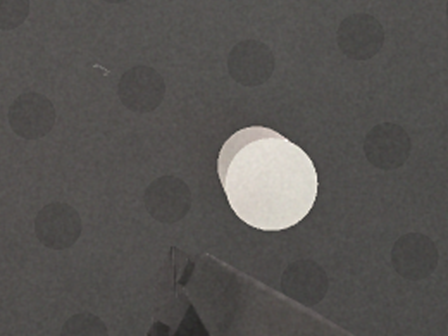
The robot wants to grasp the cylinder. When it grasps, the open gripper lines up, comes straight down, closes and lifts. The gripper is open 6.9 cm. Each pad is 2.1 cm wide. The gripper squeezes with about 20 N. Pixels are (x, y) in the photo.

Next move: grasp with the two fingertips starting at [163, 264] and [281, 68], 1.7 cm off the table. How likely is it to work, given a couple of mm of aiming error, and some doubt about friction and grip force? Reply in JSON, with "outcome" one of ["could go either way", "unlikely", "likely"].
{"outcome": "likely"}
